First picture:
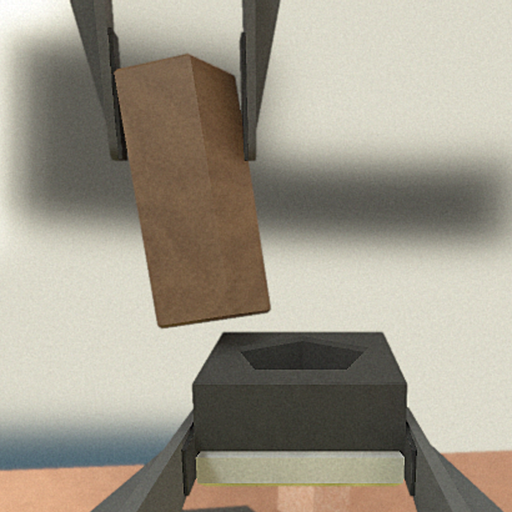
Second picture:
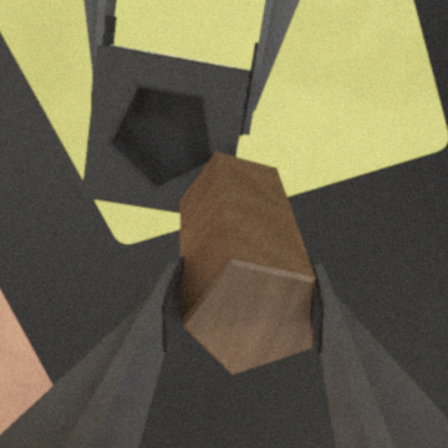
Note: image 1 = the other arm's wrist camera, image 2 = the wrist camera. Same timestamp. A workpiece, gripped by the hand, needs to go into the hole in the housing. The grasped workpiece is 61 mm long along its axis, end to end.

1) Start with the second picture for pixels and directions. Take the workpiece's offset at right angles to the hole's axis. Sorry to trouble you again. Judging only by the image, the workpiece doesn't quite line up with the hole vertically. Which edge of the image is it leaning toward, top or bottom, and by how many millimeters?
Bottom, 17.6 mm
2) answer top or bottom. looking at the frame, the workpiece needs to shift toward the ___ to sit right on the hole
top
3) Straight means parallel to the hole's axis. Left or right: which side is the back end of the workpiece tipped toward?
Right
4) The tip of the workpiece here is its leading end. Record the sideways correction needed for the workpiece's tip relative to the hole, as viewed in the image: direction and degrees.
Right, 6°
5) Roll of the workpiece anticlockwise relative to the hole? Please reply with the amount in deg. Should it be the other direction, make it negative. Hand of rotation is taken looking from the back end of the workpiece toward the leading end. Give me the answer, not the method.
-8
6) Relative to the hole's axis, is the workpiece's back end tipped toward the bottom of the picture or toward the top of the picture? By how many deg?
Down, 12°
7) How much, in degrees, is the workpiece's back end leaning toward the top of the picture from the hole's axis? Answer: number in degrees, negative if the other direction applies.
-12
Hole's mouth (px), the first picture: (301, 353)
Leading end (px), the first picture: (211, 321)
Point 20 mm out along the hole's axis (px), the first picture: (301, 269)
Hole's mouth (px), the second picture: (163, 136)
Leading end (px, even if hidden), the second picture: (233, 196)
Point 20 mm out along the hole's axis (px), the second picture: (152, 146)
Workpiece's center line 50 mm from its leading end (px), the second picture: (250, 291)
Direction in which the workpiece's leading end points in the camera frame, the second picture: [-0.15, -0.44, 0.89]
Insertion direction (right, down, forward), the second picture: [-0.04, -0.24, 0.97]
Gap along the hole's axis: 4.7 mm
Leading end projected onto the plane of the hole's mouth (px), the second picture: (234, 193)
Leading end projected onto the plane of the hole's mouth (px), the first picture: (212, 339)
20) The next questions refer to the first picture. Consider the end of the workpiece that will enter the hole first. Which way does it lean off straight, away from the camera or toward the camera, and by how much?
Toward the camera, 12°
